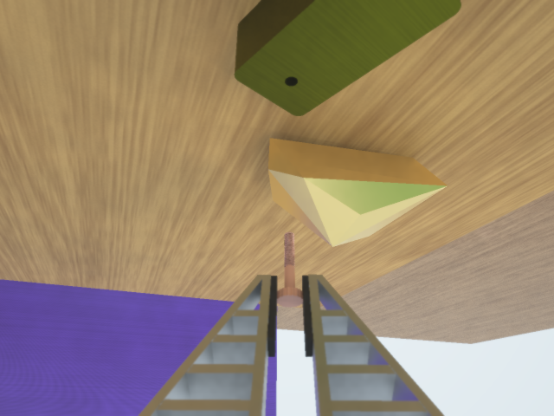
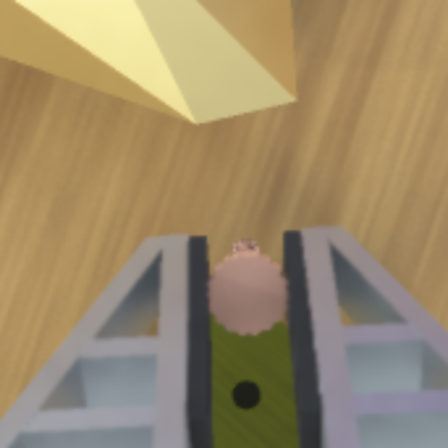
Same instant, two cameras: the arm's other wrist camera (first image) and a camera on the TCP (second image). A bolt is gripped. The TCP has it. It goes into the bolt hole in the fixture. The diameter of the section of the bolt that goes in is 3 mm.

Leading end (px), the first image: (289, 234)
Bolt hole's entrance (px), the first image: (291, 81)
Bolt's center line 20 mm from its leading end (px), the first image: (289, 296)
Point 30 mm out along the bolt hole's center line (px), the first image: (292, 165)
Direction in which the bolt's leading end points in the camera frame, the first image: [0.01, -0.78, 0.63]
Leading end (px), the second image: (245, 252)
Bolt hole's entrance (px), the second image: (246, 395)
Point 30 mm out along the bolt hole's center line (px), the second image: (246, 414)
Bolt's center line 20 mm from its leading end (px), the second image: (247, 292)
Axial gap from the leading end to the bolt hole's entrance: 42.6 mm
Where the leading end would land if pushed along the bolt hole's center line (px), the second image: (246, 265)
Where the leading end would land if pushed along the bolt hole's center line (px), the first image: (288, 119)
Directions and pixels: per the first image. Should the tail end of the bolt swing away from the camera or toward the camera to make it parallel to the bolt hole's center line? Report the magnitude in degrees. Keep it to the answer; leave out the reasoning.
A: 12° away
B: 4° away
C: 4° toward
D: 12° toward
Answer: A
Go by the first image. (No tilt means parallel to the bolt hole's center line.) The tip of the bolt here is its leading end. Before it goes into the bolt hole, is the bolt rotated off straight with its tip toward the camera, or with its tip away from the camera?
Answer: It's rotated with its tip away from the camera.
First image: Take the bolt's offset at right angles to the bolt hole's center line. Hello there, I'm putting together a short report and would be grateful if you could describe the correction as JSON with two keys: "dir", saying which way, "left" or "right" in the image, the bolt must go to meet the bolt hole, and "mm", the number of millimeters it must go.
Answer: {"dir": "right", "mm": 1.0}
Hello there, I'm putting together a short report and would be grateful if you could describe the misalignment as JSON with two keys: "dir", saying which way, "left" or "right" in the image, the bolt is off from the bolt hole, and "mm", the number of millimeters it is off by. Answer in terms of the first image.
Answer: {"dir": "left", "mm": 1.0}
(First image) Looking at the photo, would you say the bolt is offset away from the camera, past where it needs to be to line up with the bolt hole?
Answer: Yes
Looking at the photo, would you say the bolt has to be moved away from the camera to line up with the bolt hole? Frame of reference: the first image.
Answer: No
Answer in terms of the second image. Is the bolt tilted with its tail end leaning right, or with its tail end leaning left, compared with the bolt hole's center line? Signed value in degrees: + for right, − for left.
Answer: 1
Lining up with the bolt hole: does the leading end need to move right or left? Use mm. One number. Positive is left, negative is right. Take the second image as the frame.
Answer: 0.0
